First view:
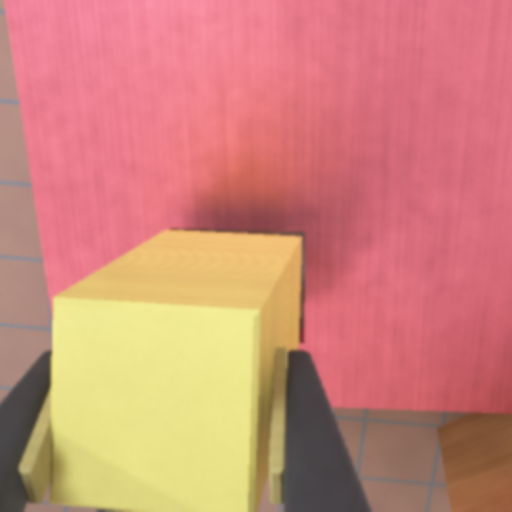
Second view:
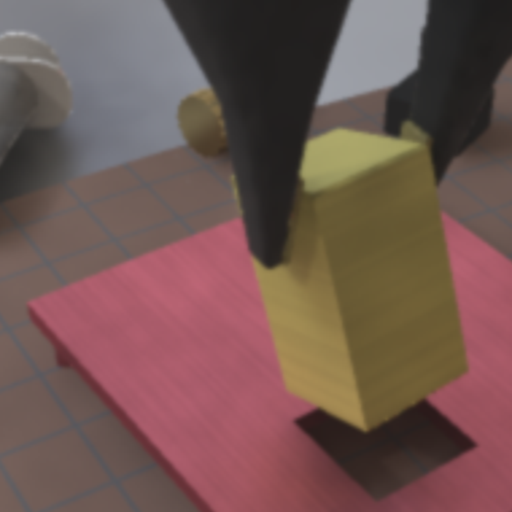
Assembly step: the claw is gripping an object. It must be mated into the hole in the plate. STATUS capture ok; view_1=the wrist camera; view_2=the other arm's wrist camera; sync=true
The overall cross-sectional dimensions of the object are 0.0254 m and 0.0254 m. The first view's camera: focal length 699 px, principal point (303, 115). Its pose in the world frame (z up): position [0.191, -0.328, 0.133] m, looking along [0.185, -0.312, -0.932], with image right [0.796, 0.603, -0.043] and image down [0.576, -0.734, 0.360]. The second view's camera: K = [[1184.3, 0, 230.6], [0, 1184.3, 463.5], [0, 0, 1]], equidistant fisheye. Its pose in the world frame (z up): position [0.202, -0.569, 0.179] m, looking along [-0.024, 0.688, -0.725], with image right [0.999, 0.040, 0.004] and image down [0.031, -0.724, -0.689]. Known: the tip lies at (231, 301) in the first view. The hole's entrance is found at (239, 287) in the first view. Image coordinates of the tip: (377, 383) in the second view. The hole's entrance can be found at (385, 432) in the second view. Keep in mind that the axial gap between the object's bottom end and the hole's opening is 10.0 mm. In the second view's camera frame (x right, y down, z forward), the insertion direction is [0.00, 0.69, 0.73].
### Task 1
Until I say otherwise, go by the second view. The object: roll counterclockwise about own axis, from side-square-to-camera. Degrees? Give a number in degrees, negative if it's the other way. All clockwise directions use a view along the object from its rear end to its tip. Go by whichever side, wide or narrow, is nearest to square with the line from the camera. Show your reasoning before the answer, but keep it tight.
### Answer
Across its tip, its midline runs from (328, 411) to (423, 357)
Square to the camera, that would run from (316, 396) to (438, 371)
So it's rolled about 33° counterclockwise
Answer: 33

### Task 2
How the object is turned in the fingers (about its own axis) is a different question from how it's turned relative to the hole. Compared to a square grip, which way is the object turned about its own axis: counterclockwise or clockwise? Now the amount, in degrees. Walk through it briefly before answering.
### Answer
Across its tip, its midline runs from (328, 411) to (423, 357)
Square in the fingers, that would run from (329, 412) to (422, 357)
So it's rolled about 2° clockwise
Answer: 2° clockwise

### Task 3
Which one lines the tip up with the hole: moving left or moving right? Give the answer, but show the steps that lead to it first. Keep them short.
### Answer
Tip at (377, 383), hole at (385, 432)
Gap along the axis ≈ 10.0 mm
Pushed straight in, it lands at (372, 421)
Its miss has a component of 14.2 px left
Scale that way ≈ 5.07 px/mm
Offset = 14.2 / 5.07 = 2.8 mm
Answer: Right

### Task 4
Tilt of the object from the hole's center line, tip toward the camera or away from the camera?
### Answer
Toward

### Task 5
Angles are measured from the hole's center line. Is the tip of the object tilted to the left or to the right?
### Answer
The tip is tilted to the right.

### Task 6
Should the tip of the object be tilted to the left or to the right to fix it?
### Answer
The tip should be tilted to the left.

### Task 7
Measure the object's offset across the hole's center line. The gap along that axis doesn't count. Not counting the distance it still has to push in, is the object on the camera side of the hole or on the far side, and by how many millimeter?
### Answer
On the far side, 2.8 mm.
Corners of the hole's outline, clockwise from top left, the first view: (169, 228), (305, 231), (304, 343), (178, 339)
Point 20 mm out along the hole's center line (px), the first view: (224, 355)
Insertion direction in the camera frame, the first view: [0.04, -0.36, 0.93]
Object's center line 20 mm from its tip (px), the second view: (357, 291)
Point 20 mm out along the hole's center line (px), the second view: (395, 356)
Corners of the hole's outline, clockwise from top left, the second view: (291, 420), (393, 370), (479, 445), (376, 502)
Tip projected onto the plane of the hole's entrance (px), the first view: (238, 270)
